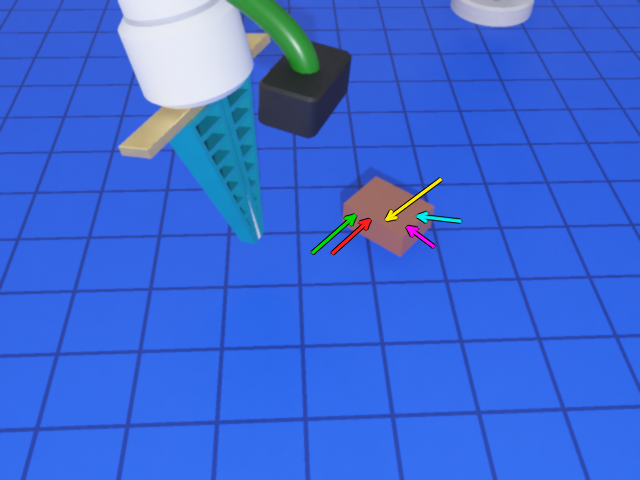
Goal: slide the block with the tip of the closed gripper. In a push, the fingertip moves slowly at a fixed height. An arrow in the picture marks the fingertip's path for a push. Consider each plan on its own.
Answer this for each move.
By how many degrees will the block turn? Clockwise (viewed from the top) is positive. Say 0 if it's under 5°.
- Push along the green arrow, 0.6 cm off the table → 22
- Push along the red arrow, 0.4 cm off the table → 28
